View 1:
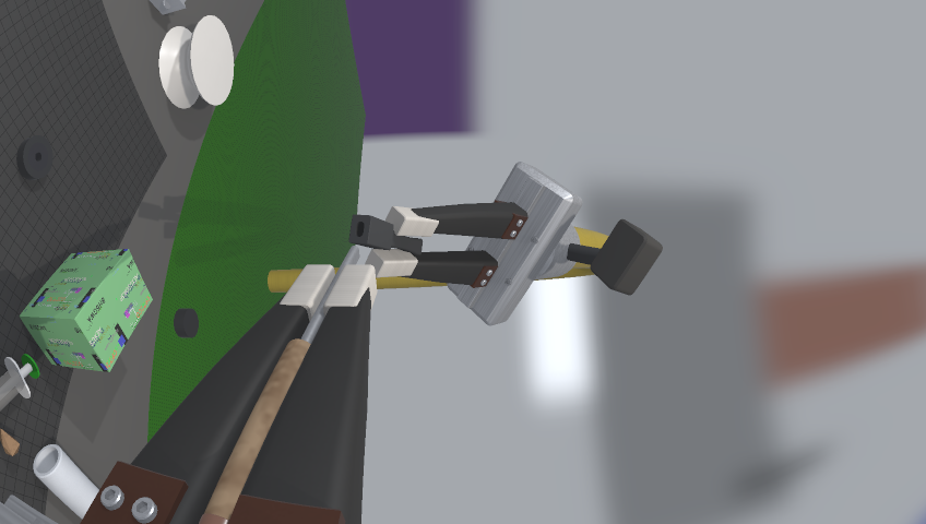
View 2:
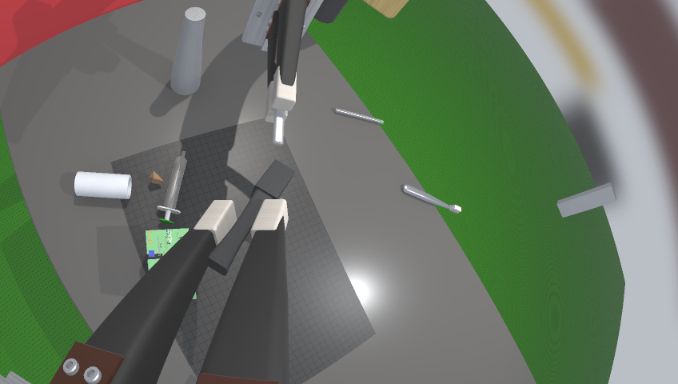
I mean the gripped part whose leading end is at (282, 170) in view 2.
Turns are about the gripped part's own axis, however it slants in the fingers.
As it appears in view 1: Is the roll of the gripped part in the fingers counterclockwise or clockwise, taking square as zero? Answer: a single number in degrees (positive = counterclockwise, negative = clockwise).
29
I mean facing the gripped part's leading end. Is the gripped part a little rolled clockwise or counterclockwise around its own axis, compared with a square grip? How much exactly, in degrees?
counterclockwise, 29°
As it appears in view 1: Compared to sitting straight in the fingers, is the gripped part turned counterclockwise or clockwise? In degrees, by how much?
counterclockwise, 29°
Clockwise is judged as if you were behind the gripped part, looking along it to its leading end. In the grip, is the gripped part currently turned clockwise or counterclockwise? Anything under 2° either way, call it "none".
clockwise
